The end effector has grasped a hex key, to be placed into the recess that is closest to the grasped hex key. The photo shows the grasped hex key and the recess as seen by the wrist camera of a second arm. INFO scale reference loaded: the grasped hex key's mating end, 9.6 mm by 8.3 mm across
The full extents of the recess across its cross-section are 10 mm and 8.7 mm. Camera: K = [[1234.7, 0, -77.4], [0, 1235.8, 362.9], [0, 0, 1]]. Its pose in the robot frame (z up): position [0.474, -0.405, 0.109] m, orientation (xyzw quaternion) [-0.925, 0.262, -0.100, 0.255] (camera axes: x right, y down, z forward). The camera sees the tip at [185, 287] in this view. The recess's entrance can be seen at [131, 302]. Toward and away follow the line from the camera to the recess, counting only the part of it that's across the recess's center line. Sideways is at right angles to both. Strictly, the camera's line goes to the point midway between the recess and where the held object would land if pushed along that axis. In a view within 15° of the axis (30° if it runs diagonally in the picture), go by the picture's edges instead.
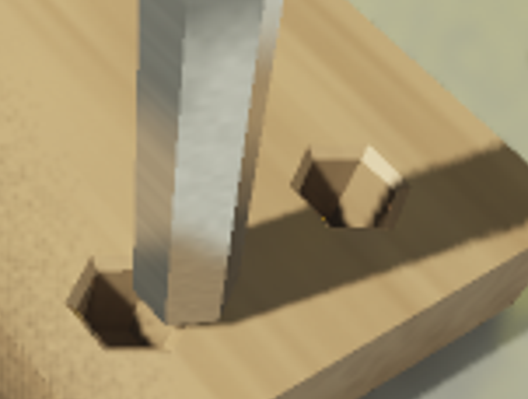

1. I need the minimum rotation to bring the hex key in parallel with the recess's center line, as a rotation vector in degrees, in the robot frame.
[3, 11, 0]

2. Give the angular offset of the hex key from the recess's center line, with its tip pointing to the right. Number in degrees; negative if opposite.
9

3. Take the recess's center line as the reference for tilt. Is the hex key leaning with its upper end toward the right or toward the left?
Its upper end is leaning toward the left.

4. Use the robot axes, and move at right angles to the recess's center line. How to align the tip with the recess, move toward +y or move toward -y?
+y

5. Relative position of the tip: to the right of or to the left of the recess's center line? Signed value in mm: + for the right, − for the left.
4

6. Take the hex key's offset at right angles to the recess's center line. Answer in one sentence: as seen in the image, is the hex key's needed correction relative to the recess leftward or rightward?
Its needed correction is leftward.

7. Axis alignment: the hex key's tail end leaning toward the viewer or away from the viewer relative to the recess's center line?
toward

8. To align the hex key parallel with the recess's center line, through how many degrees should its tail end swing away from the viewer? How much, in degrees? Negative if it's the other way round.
7

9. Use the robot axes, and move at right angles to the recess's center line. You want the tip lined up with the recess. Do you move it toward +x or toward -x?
-x

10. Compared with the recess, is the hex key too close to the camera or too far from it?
Too far

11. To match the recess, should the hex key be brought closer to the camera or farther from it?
Closer

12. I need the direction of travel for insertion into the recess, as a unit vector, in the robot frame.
[0.00, 0.00, -1.00]

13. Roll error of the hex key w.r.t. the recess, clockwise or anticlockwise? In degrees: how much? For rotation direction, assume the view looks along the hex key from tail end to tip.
0°
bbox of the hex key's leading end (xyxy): [142, 253, 228, 322]

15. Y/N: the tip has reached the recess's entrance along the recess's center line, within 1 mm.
yes
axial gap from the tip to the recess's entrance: 1 mm
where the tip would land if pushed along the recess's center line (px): [182, 293]
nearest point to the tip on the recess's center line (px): [133, 296]
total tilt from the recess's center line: 11°
